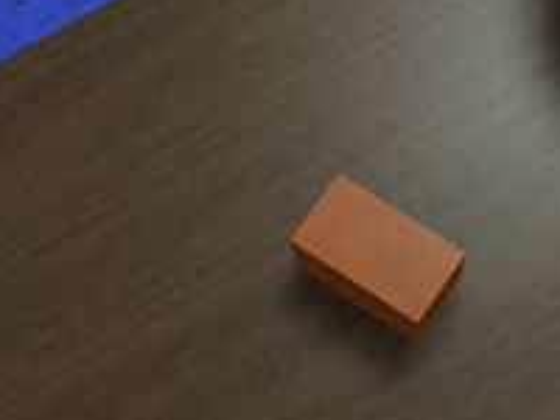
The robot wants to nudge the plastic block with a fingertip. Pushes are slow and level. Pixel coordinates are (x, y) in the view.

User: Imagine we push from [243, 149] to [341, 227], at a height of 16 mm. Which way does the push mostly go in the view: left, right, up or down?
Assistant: right

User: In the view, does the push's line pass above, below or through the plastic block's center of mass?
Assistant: Through it

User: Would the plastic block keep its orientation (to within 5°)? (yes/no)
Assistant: yes
